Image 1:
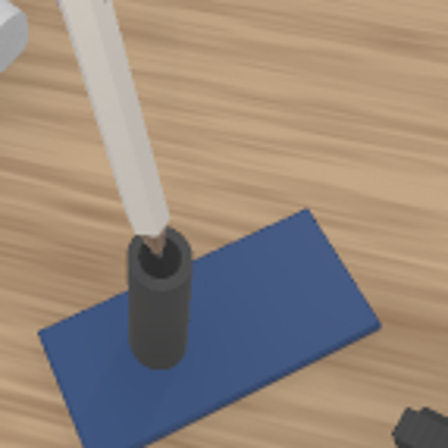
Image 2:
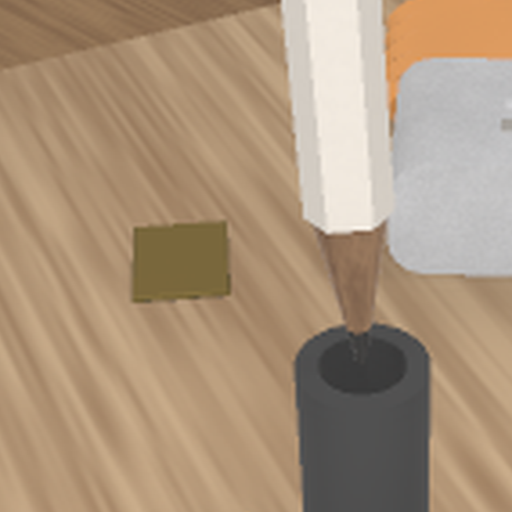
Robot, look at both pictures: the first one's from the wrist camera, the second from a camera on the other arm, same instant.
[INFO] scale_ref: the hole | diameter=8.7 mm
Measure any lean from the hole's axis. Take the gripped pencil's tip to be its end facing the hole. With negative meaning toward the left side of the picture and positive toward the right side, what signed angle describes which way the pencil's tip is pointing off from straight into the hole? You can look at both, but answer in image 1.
+9°
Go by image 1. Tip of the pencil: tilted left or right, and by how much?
Right by 9°
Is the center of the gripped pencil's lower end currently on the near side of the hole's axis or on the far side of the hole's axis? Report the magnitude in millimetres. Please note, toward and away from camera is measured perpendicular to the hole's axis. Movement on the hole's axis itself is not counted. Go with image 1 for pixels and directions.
0.1 mm to the near side
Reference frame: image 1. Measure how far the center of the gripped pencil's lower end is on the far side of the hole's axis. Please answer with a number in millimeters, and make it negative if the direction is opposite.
-0.1
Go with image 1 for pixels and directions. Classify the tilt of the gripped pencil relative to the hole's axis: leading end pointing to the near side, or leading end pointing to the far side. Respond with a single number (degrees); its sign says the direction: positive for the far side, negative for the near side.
-2
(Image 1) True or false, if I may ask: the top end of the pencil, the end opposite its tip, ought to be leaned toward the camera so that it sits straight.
True
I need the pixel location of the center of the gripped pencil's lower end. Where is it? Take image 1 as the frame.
(160, 256)
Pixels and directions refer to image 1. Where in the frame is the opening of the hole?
(160, 257)
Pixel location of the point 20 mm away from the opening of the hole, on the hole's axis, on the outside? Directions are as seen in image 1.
(161, 211)
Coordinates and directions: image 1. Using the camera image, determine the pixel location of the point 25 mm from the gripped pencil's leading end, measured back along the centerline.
(141, 192)
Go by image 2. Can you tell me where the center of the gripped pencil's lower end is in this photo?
(361, 361)
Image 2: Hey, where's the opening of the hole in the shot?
(362, 365)
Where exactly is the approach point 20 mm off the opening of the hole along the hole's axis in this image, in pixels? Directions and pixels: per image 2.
(358, 187)
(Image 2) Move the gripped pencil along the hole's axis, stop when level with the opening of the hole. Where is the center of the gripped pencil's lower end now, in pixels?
(361, 365)
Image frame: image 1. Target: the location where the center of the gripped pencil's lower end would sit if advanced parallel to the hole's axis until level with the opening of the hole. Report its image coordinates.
(160, 257)
